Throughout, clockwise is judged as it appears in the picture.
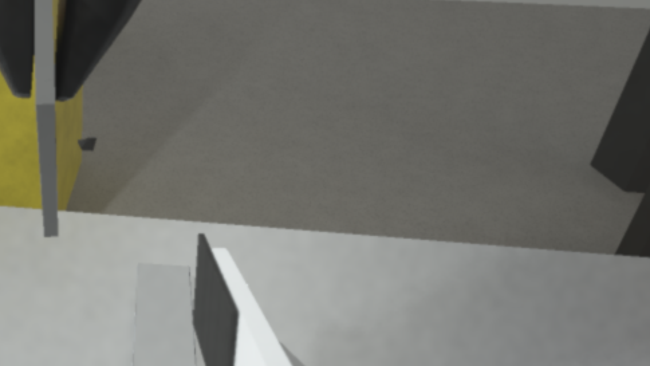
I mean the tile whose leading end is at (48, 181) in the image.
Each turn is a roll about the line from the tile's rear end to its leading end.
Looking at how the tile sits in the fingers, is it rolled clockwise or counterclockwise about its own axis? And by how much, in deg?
counterclockwise, 9 deg
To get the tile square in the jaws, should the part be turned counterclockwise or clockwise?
clockwise
